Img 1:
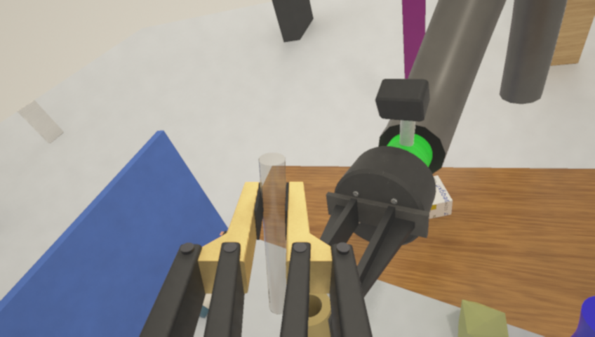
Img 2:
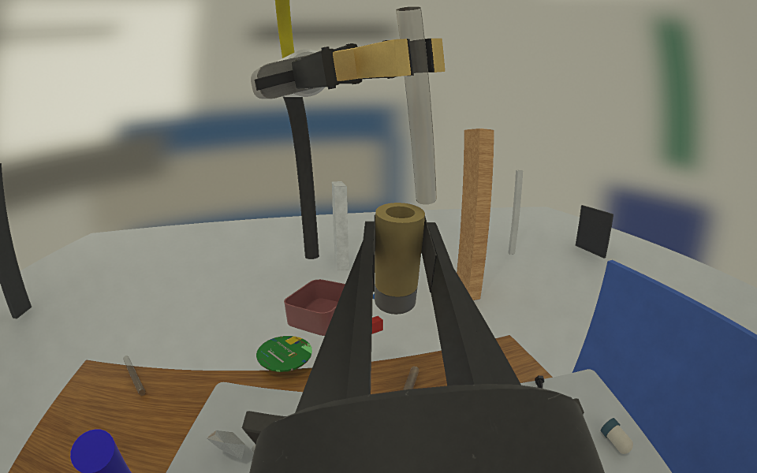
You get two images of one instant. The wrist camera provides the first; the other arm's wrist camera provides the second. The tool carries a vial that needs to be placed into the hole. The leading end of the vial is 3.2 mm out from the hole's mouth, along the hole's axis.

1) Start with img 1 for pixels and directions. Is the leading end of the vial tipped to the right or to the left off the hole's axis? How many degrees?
9° left
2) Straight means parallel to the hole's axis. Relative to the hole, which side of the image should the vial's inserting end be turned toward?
Right
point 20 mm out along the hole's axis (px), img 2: (402, 175)
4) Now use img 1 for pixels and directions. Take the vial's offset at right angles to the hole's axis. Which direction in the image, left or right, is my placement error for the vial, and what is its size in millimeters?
Left, 17.8 mm
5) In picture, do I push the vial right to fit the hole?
Yes
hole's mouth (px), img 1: (309, 305)
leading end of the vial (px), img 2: (426, 200)
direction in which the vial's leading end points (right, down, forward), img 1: [0.00, 0.86, 0.51]
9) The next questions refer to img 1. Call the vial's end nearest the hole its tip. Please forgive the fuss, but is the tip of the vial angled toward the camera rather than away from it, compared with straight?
No
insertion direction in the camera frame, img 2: [-0.02, 0.88, 0.48]
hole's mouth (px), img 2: (400, 212)
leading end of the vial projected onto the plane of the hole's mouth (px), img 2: (425, 205)
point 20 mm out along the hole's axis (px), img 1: (304, 283)
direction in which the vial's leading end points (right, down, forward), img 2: [0.13, 0.83, 0.54]
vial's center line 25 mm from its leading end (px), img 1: (277, 278)
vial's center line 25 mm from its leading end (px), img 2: (423, 158)
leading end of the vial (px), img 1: (278, 306)
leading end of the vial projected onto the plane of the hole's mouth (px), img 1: (279, 309)
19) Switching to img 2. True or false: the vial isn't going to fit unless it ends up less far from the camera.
True
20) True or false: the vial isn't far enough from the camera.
False
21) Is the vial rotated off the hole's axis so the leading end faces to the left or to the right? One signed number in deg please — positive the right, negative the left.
+7
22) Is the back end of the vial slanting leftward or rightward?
It slants leftward.
